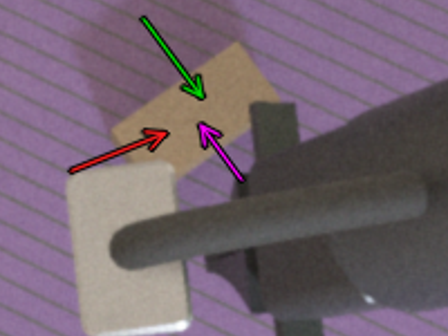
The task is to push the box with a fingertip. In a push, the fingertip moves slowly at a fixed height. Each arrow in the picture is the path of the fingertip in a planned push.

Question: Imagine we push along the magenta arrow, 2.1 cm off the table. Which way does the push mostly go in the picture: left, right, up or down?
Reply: up

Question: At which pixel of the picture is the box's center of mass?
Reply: (194, 120)

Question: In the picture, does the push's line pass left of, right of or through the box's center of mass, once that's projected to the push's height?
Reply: Through it

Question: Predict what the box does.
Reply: It slides along with almost no turn.
